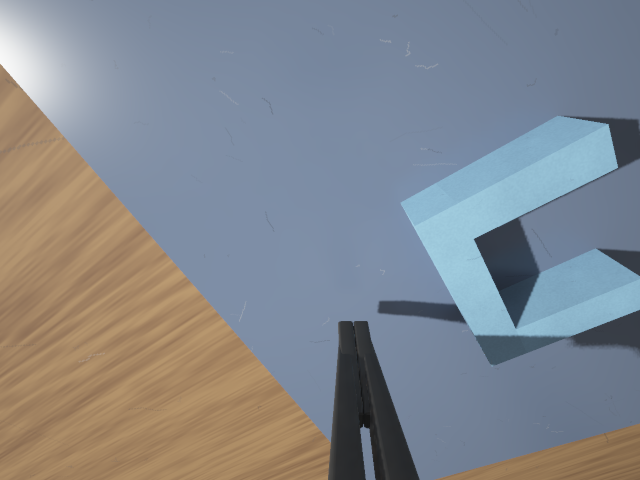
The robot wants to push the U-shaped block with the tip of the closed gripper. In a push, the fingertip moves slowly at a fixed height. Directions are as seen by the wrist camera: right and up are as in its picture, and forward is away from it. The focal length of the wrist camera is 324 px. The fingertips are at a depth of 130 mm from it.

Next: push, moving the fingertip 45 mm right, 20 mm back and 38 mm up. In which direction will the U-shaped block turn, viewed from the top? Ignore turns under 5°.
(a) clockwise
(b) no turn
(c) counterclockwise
a

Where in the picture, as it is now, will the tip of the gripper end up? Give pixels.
(491, 231)

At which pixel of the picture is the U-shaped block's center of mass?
(505, 260)
